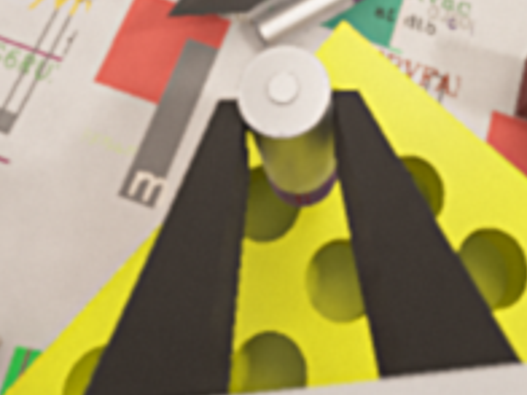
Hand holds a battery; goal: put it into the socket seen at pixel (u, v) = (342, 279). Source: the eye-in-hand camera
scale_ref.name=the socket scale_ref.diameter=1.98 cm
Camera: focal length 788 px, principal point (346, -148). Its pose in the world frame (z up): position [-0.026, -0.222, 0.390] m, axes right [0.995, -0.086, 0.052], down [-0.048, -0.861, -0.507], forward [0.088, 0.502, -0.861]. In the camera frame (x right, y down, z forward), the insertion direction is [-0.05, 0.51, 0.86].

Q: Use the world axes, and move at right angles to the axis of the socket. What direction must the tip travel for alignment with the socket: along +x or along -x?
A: +x

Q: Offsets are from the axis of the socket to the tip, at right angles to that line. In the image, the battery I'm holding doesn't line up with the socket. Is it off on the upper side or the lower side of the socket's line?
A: upper

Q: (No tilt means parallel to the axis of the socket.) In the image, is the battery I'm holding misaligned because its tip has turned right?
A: Yes

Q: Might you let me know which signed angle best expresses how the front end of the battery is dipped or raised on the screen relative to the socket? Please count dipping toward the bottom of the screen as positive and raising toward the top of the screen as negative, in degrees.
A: +4.8°

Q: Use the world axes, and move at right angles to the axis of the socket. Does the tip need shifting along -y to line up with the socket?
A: Yes

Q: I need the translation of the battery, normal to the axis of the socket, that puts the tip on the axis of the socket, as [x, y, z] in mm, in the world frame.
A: [8.7, -25.8, 0.0]

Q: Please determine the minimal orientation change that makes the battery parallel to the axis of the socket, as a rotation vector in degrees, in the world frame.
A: [5, 4, 0]

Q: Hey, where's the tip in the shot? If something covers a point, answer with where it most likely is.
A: (303, 170)

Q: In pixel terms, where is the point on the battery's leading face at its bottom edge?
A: (302, 208)

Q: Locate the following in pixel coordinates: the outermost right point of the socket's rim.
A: (380, 279)

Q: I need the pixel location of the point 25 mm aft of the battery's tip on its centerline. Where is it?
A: (297, 145)

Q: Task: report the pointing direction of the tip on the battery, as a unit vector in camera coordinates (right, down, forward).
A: [0.02, 0.58, 0.82]

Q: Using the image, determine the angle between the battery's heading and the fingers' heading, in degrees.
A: 32.9

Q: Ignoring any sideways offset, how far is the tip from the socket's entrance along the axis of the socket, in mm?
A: Unclear from nearly end-on: roughly 1 to 25 mm. A side view would settle it.

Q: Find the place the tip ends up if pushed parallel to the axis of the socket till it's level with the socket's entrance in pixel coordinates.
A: (303, 176)

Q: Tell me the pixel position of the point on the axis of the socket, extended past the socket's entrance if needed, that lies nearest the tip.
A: (344, 278)
